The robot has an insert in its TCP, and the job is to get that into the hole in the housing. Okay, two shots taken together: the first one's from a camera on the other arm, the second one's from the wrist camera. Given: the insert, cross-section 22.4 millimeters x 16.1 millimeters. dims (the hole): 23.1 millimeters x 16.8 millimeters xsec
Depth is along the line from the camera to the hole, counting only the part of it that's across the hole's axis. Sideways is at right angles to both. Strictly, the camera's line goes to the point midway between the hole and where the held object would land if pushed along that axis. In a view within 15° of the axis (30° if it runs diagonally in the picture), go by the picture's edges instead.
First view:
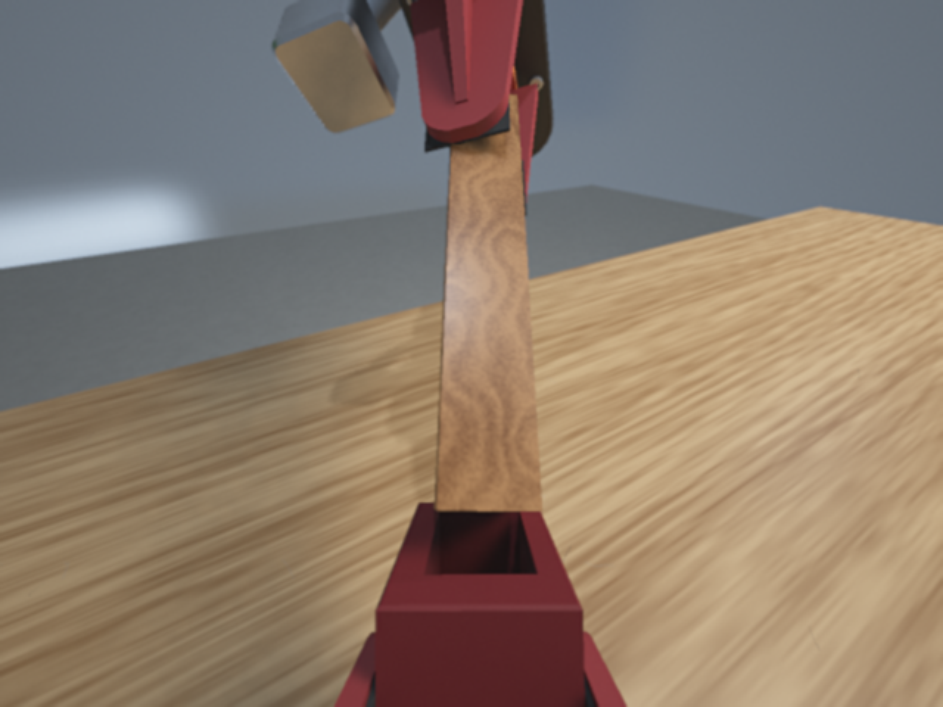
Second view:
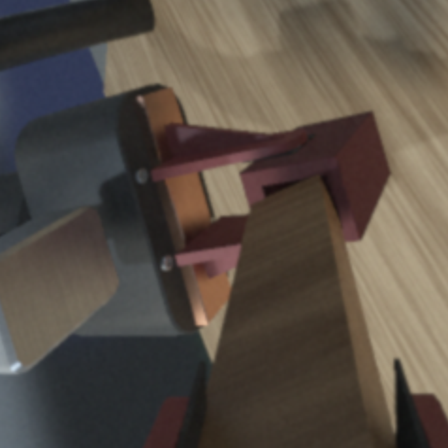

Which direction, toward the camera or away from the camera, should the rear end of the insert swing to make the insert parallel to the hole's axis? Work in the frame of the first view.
toward
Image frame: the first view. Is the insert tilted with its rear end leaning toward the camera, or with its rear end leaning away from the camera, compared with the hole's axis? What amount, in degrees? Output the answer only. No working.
22 deg away
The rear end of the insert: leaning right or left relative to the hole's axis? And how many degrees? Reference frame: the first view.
1 deg right
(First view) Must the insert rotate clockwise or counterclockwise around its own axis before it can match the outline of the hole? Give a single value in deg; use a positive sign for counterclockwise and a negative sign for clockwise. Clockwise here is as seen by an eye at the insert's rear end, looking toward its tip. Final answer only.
-7
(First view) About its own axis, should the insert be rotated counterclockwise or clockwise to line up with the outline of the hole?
clockwise
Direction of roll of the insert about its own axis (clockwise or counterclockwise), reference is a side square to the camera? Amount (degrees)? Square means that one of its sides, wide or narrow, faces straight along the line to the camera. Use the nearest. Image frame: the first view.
8 deg counterclockwise
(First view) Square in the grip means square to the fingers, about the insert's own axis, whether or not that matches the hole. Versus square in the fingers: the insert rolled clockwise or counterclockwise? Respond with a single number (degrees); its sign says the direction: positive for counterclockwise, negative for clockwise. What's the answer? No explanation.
22
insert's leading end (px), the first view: (480, 509)
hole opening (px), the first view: (479, 536)
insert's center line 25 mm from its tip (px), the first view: (480, 377)
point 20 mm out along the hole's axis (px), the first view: (478, 424)
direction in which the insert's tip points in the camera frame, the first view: [-0.01, 0.92, -0.38]
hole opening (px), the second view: (300, 206)
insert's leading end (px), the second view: (295, 213)
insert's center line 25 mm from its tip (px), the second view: (296, 252)
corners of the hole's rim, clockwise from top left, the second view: (261, 185), (327, 174), (343, 228), (275, 236)
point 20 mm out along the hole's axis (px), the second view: (275, 238)
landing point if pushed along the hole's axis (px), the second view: (301, 207)
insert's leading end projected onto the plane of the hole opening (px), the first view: (480, 536)
